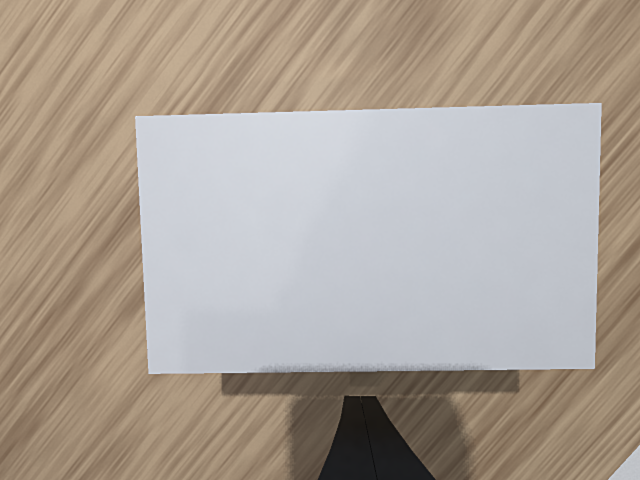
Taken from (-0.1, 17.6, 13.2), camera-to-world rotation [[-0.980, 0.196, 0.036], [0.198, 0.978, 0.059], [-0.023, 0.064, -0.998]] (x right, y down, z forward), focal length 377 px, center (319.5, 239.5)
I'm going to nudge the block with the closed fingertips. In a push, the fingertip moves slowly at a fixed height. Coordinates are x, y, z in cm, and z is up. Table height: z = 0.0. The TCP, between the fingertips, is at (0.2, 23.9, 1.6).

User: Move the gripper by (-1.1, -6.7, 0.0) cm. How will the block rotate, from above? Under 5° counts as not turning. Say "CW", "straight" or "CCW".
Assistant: straight
